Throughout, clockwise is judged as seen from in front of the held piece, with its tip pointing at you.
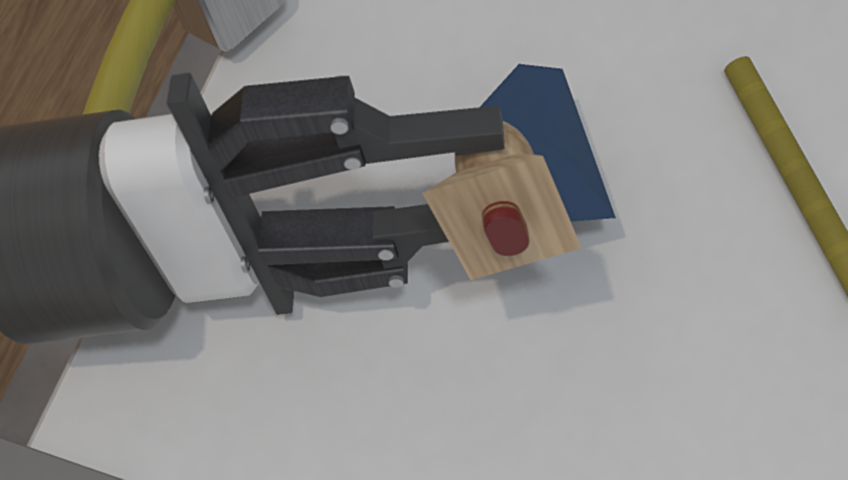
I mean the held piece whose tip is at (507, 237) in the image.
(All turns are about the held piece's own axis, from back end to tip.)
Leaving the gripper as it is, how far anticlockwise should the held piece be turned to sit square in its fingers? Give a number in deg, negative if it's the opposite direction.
-9
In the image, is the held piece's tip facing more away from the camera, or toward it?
Toward
